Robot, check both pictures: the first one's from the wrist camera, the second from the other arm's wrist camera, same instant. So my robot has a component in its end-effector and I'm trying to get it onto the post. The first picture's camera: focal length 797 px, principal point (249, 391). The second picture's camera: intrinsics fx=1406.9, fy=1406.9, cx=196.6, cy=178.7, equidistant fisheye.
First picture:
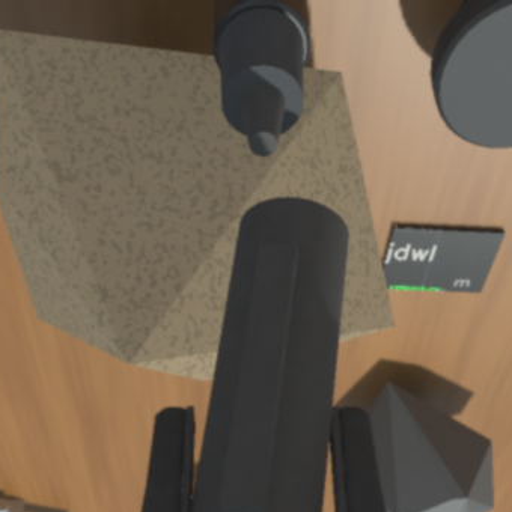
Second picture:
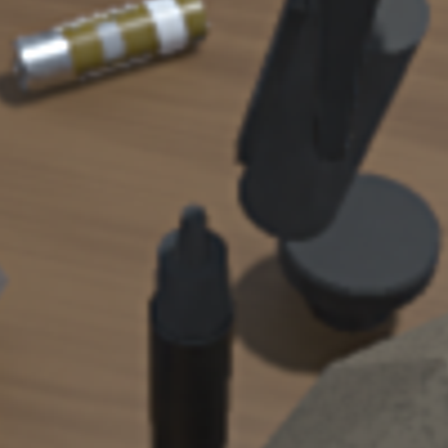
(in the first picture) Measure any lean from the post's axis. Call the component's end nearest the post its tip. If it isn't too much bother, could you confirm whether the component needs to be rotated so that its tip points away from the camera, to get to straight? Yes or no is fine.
Yes

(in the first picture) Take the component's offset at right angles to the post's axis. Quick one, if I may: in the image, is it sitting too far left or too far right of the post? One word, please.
right

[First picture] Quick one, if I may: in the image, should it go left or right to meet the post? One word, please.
left

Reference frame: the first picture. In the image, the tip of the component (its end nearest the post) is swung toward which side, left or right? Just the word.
right

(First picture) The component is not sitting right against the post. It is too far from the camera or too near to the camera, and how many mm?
Too far from the camera, by 14 mm.

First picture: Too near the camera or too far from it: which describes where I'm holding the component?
Too far from it.

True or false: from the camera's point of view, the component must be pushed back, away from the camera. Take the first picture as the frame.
False
